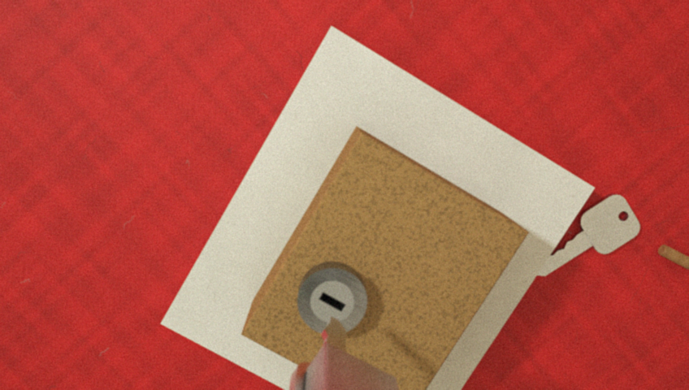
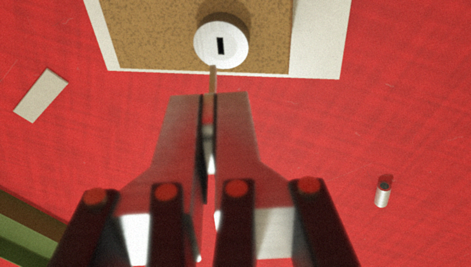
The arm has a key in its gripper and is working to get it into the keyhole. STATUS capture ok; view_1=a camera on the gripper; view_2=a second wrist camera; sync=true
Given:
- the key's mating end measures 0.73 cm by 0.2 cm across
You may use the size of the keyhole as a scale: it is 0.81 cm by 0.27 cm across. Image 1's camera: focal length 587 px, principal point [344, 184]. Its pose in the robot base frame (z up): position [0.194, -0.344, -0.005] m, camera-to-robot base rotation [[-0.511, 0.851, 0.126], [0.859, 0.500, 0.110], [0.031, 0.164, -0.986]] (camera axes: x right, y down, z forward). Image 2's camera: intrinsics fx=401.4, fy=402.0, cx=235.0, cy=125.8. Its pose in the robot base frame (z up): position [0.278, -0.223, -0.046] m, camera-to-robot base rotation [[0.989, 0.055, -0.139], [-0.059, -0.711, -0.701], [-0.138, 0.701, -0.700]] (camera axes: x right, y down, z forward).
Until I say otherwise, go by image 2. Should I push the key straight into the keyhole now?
Not yet. Tilt the key's tail end 8° left and 7° farther from the camera, pivoting on its tip. Then push it straight in.
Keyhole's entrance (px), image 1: [332, 301]
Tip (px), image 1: [332, 320]
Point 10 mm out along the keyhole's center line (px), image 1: [332, 314]
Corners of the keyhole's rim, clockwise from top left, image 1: [323, 291], [345, 304], [341, 311], [318, 299]
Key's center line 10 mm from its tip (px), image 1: [332, 341]
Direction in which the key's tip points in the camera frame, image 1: [0.00, -0.33, 0.94]
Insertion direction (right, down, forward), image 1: [-0.03, -0.16, 0.99]
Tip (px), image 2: [213, 68]
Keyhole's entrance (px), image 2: [220, 46]
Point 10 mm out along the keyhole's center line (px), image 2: [216, 61]
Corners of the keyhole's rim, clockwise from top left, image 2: [216, 36], [223, 37], [224, 54], [218, 54]
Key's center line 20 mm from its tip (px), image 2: [212, 102]
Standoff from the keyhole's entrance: 14.6 mm
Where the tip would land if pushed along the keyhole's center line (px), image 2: [220, 46]
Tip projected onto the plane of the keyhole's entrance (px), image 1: [332, 301]
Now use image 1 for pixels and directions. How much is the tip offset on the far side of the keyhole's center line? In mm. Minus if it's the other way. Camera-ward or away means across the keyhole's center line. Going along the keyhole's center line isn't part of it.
0.0
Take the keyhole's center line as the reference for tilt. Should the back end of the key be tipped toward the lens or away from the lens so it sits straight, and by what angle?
Toward the lens, 10°
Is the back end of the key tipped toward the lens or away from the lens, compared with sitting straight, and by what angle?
Away from the lens, 10°
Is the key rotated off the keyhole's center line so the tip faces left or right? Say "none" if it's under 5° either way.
none
